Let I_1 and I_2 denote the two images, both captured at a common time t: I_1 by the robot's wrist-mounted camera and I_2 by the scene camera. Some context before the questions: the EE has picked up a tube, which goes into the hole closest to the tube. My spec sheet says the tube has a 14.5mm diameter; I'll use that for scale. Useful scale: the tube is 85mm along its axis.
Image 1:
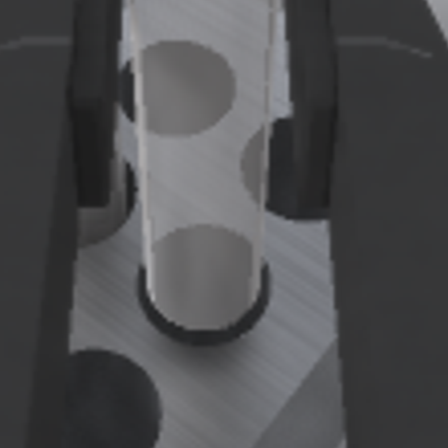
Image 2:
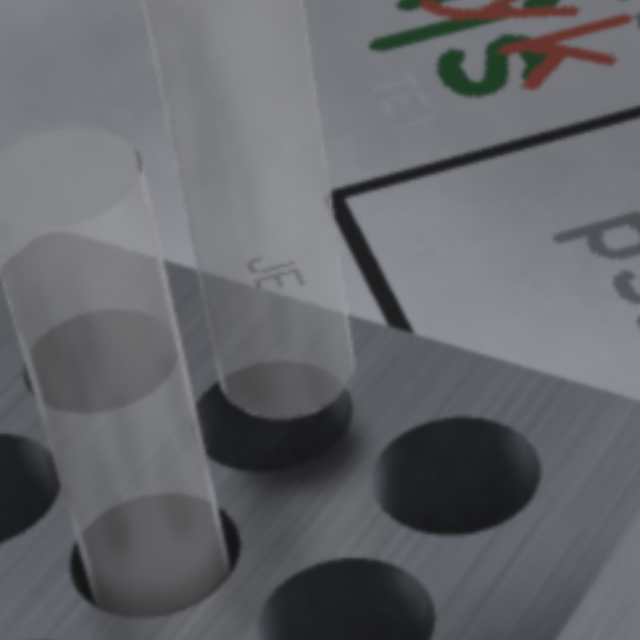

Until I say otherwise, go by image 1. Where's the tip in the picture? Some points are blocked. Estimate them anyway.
(203,281)

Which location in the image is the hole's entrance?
(204,283)

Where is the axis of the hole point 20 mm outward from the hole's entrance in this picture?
(204,201)

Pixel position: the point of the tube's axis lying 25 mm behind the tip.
(203,173)

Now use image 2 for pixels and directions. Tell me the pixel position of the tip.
(288,377)

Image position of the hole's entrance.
(271,415)

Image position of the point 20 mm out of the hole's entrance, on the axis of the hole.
(244,269)

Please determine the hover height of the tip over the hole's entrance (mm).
5 mm

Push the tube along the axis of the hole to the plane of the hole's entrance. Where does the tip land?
(294,411)

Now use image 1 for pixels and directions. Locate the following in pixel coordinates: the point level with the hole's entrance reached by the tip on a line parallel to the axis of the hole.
(203,300)

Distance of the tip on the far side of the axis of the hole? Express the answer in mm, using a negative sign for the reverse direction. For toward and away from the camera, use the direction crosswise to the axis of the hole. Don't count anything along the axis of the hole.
-2

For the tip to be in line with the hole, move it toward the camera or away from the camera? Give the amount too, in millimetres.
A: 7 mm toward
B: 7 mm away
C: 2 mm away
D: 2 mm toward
C
